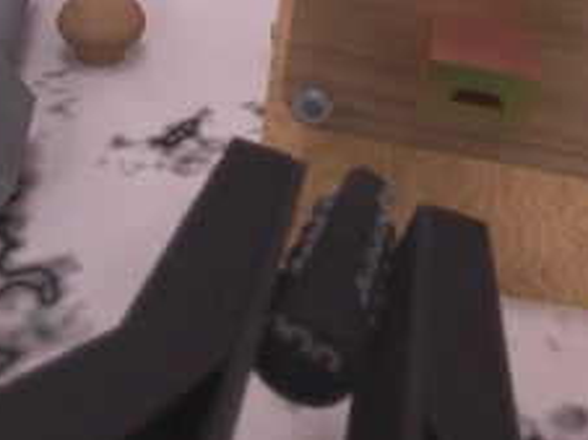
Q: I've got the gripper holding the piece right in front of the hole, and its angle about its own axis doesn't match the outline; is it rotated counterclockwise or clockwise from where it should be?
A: It's rotated 22.3° clockwise from where it should be.
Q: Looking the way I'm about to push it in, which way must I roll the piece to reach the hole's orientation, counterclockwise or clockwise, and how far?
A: Counterclockwise, 22.3°.
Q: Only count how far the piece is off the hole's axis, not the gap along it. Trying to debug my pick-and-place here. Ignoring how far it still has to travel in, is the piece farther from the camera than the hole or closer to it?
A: Farther
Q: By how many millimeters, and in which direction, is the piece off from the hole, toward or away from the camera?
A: 4 mm away from the camera
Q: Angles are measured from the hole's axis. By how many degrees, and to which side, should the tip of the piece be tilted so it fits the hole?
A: 4.7° to the left
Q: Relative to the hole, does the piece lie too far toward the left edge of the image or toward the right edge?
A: It lies too far toward the left edge.
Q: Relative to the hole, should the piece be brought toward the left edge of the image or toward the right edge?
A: It should be brought toward the right edge.
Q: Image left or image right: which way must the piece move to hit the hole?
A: Image right
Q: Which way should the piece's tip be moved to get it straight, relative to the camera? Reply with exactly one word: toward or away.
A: toward
